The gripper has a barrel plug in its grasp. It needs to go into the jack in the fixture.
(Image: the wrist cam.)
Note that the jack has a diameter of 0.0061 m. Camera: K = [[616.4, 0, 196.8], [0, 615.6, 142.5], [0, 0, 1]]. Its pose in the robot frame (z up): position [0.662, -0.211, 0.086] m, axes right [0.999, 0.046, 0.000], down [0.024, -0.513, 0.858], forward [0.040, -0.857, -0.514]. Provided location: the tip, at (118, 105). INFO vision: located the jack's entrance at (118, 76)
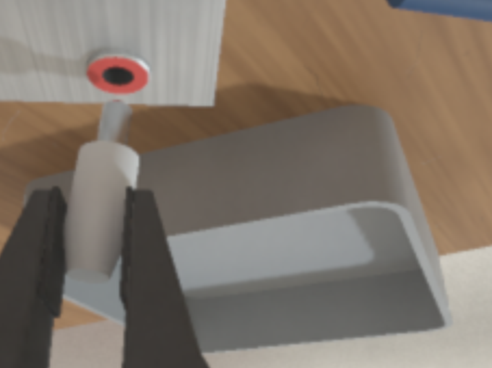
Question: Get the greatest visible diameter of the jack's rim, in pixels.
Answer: 33
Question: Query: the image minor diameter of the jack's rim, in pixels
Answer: 19
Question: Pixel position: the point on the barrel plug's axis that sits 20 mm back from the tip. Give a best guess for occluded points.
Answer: (101, 202)
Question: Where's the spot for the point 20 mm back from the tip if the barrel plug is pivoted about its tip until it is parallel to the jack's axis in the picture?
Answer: (110, 202)
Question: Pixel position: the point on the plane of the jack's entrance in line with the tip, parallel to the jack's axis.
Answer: (119, 83)
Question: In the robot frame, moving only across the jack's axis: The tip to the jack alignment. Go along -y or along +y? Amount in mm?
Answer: 2.4 mm +y
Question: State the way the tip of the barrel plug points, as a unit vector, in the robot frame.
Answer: [0.08, 0.00, -1.00]
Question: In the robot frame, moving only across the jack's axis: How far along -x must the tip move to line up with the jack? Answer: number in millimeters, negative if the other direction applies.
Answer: 0.2
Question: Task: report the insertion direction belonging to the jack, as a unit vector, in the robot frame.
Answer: [0.00, 0.00, -1.00]
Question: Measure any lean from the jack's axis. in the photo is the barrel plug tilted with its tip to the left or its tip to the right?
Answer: right
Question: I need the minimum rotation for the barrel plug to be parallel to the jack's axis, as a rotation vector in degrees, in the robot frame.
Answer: [0, 4, 0]
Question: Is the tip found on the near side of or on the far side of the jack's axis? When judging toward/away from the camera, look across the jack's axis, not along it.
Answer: Far side
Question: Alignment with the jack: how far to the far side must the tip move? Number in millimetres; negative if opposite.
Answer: -2.4
